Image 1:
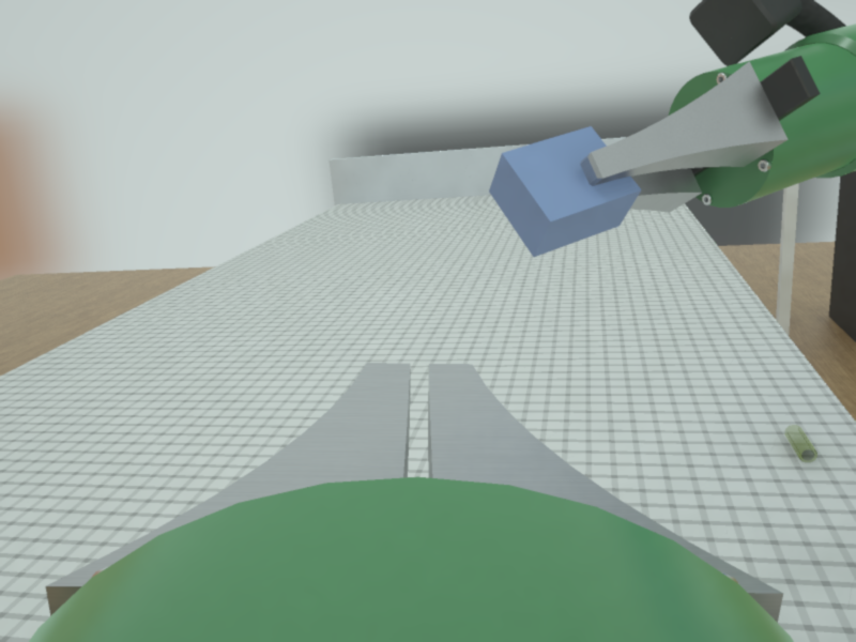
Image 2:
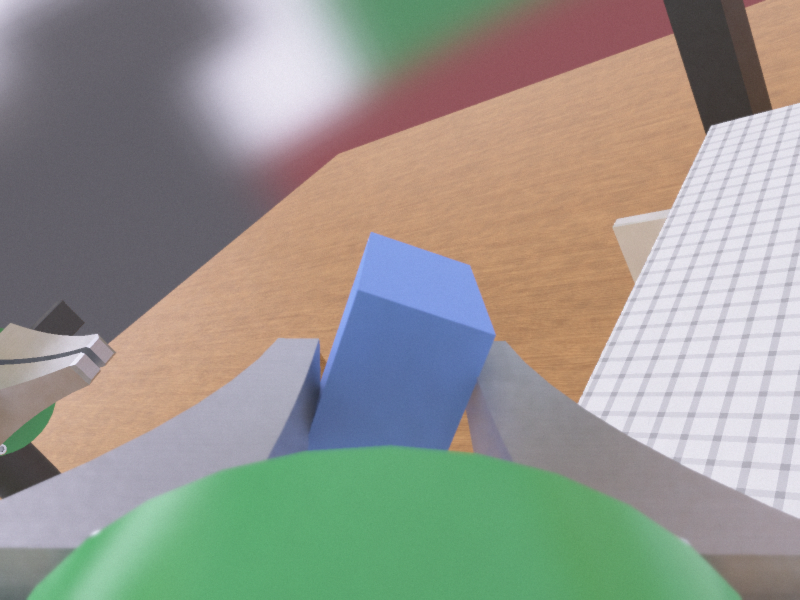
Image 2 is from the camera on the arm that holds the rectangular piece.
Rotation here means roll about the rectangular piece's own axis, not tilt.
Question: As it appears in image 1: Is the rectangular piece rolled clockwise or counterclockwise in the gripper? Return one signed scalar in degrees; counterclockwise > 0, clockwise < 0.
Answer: 18
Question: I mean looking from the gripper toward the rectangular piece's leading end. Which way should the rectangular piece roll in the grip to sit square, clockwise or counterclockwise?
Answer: Counterclockwise
